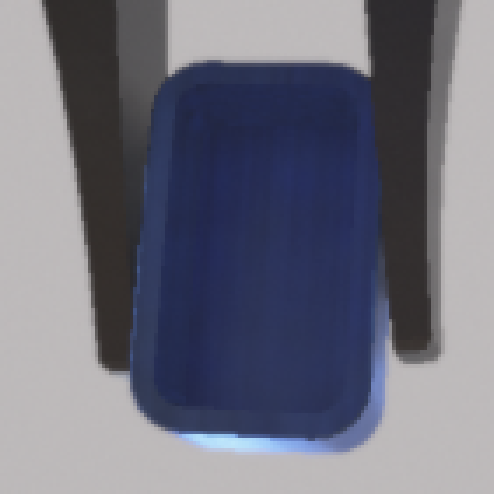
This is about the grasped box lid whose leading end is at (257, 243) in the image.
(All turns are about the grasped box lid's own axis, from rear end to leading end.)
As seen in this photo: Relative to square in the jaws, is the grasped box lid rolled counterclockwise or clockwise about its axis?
clockwise
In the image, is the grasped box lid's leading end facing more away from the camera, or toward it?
toward
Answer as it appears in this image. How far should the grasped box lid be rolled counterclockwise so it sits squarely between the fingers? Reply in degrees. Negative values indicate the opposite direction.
6
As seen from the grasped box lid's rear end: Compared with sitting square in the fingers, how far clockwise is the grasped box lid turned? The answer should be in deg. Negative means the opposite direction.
-6
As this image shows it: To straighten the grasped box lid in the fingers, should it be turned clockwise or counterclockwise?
counterclockwise
